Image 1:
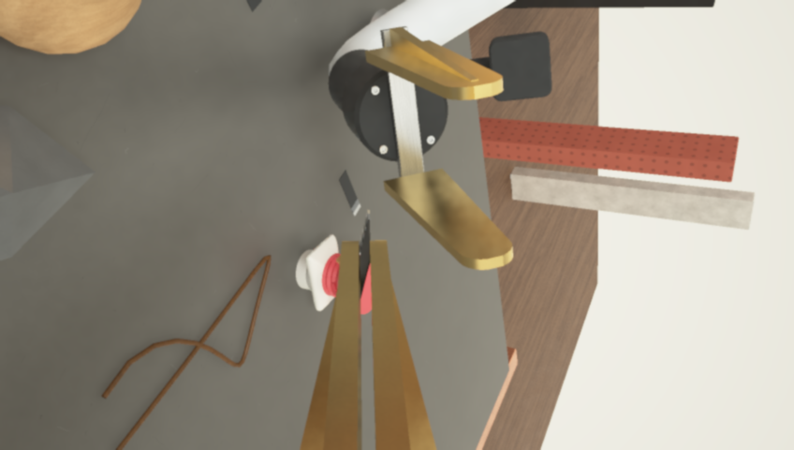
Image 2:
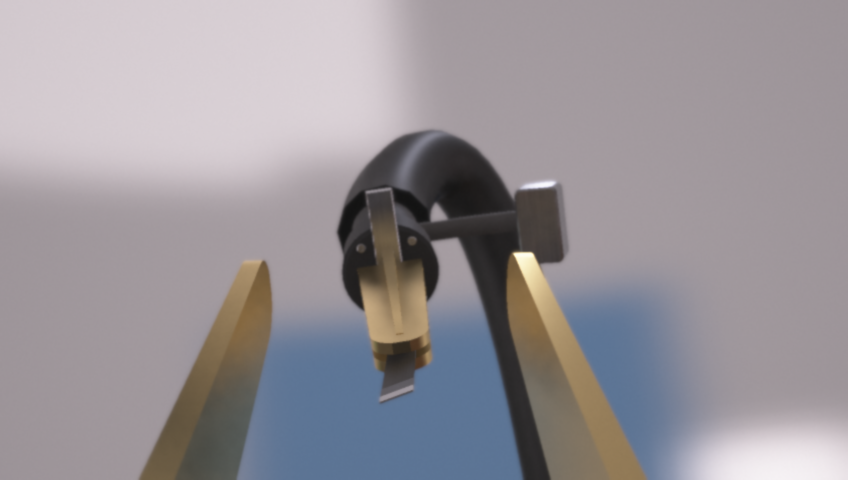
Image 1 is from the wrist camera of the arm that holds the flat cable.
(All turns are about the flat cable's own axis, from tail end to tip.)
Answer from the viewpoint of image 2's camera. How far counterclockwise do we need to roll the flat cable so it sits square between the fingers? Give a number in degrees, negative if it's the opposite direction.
-14
